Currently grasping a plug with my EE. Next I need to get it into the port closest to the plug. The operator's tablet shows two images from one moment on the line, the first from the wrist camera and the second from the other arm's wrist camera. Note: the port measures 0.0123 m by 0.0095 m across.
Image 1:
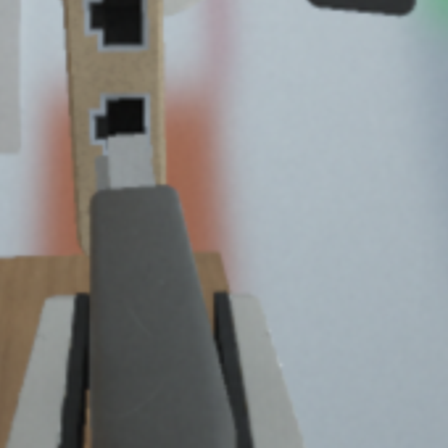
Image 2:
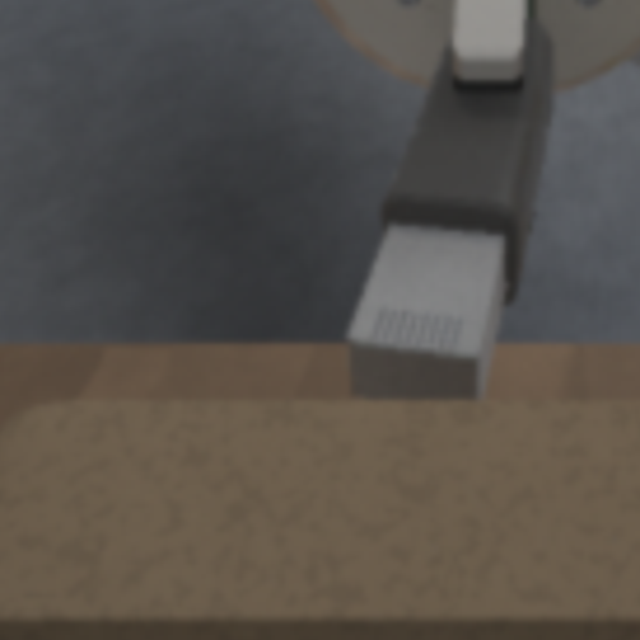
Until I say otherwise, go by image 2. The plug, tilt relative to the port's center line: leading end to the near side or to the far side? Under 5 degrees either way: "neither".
Far side
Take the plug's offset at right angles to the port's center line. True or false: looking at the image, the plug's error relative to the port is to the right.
False
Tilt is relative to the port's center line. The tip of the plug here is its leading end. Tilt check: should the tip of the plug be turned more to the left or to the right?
right
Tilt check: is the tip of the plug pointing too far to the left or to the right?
left
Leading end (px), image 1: (127, 166)
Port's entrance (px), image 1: (126, 126)
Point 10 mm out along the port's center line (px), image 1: (124, 166)
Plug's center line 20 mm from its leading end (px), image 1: (138, 254)
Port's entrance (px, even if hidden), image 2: (417, 467)
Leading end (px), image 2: (412, 378)
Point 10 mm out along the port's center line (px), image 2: (426, 372)
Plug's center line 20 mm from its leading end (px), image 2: (458, 221)
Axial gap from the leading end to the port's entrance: 8.8 mm
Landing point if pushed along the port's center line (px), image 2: (402, 462)
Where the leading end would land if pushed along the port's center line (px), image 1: (128, 131)
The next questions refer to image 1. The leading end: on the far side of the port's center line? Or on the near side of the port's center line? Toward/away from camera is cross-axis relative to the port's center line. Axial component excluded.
Far side
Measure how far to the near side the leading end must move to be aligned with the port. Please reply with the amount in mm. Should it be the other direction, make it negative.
+1.1
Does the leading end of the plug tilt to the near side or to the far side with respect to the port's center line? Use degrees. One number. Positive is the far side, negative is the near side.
+9
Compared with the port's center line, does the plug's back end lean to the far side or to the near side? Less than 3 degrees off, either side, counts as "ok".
Near side
